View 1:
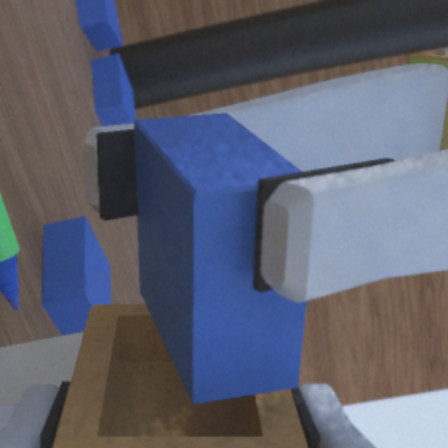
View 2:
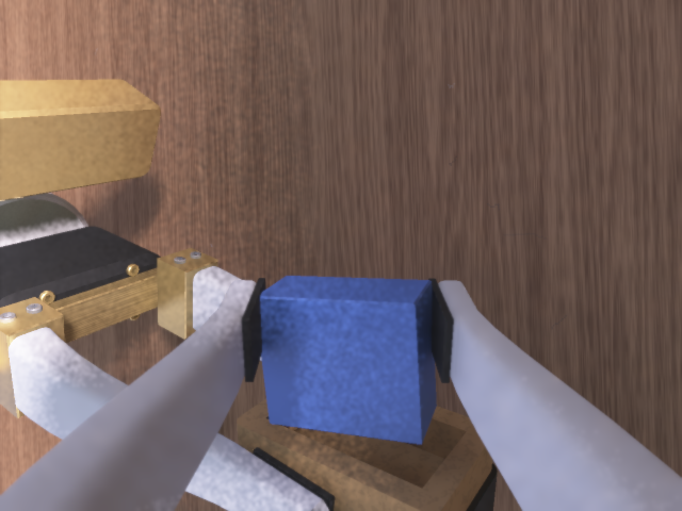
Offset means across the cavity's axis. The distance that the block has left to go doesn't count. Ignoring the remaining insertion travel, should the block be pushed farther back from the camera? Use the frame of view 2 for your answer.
Yes.

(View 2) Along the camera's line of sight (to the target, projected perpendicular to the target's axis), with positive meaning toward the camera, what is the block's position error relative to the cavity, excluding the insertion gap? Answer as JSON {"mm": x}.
{"mm": 4.7}

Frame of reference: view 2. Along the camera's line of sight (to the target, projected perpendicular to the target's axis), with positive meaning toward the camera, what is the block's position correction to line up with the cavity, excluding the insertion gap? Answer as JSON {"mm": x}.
{"mm": -4.7}

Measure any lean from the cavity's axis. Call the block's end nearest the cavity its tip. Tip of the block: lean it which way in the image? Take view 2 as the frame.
Left

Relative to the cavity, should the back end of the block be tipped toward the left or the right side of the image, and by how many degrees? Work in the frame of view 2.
Toward the right side, 5 degrees

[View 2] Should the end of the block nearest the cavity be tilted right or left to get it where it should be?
left

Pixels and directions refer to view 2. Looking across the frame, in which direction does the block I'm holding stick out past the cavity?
To the left.

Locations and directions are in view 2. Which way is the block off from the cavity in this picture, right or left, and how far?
Left, 2.7 mm

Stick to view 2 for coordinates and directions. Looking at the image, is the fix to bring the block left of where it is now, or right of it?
The fix is to bring it right.

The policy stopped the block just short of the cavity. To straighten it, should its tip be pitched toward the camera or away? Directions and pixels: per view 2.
Its tip should be pitched away from the camera.

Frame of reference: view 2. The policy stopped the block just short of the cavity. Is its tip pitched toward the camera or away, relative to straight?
Its tip is pitched toward the camera.

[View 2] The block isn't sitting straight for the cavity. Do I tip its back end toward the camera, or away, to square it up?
Toward

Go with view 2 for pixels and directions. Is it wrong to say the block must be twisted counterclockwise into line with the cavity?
Yes

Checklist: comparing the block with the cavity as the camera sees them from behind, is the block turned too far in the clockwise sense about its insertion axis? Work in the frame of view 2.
No

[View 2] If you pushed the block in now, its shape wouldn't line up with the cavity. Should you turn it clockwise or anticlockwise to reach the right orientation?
Turn it clockwise.

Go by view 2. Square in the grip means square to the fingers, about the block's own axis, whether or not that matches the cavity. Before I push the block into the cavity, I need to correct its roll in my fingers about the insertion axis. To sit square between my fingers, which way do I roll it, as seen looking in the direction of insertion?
Counterclockwise
